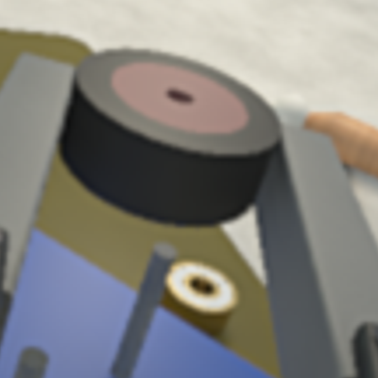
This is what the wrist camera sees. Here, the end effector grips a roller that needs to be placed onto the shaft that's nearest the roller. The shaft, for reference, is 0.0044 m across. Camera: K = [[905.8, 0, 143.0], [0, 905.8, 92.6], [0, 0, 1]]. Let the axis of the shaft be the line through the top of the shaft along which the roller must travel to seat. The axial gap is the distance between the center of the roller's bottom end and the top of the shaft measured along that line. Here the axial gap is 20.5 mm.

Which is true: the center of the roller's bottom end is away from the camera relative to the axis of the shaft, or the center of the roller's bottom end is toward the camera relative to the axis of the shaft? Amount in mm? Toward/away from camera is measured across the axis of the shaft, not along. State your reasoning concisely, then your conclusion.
Bottom at (156, 169), shaft at (165, 250)
Gap along the axis ≈ 20.5 mm
Pushed straight on, it lands at (122, 266)
Its miss has a component of 29.9 px toward the camera
Scale that way ≈ 3.17 px/mm
Offset = 29.9 / 3.17 = 9.4 mm
Answer: 9.4 mm toward
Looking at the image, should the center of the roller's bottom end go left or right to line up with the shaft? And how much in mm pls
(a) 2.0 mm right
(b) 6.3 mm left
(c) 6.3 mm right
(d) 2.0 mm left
c
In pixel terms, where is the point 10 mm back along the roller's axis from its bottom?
(173, 117)
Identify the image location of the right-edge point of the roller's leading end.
(253, 202)
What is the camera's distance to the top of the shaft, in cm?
16.9 cm
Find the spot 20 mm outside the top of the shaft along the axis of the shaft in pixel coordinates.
(198, 159)
